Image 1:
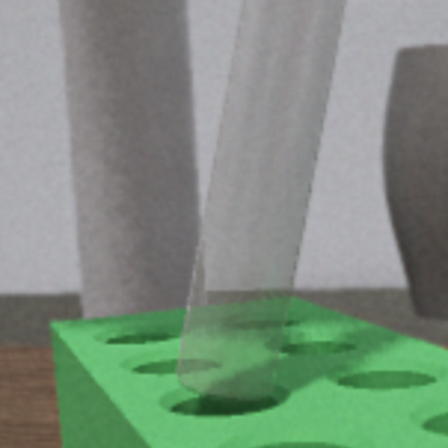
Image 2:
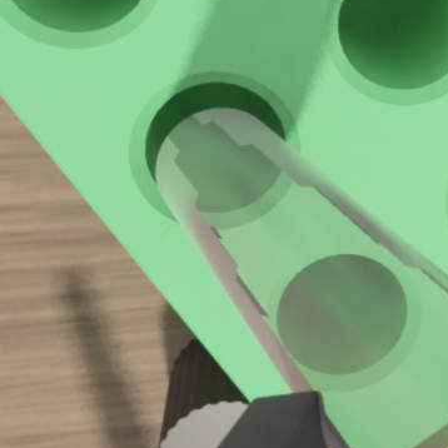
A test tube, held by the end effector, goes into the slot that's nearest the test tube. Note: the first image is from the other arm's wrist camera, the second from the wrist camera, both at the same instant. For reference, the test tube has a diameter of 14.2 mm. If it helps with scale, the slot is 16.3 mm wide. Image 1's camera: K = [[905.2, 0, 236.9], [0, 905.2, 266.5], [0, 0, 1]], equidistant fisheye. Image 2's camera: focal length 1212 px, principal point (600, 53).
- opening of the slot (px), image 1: (224, 397)
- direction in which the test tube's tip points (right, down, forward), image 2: [-0.48, -0.14, 0.87]
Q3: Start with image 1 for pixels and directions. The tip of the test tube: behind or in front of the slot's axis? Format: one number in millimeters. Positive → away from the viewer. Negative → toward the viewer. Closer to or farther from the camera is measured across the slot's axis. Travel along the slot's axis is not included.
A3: -1.2
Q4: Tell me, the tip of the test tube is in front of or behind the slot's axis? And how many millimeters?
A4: 1.2 mm in front
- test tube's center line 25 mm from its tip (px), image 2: (268, 221)
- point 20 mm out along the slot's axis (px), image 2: (209, 203)
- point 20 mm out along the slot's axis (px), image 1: (216, 262)
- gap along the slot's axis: 1.6 mm
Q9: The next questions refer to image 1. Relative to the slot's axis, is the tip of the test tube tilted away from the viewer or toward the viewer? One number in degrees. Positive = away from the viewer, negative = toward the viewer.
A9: 1
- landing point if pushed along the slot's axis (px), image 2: (218, 161)
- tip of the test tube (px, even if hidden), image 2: (217, 165)
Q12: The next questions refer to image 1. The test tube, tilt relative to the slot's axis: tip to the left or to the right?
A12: left
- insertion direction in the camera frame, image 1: [0.05, 0.99, 0.13]
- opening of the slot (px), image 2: (216, 151)
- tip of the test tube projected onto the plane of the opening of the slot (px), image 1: (223, 399)
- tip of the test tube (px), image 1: (222, 389)
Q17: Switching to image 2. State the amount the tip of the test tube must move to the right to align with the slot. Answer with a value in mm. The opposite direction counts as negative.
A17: -0.3
